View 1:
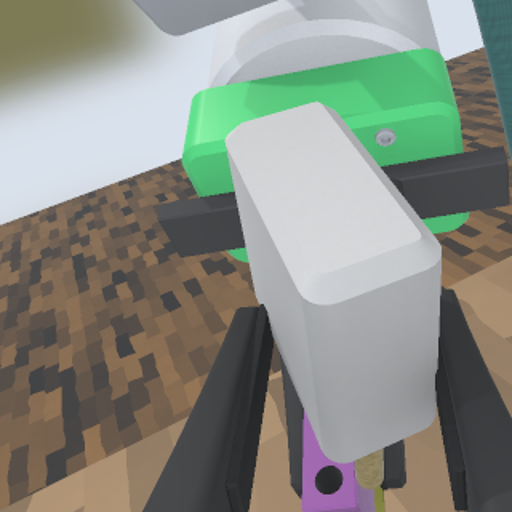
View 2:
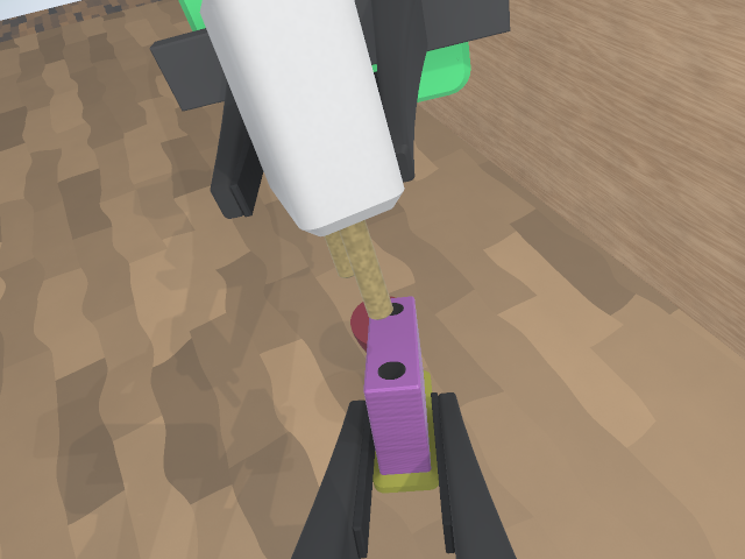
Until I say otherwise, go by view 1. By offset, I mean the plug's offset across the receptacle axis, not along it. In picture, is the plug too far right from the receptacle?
Yes

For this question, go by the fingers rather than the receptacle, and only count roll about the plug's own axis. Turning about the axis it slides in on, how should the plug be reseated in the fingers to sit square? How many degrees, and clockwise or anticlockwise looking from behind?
22 degrees clockwise

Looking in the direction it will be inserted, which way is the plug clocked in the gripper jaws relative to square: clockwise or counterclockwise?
Counterclockwise

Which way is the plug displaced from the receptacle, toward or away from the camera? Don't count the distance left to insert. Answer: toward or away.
toward

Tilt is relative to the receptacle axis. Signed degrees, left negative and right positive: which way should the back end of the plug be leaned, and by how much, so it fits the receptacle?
-8°

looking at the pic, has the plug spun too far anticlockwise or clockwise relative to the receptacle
anticlockwise

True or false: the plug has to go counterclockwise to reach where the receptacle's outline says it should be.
False.
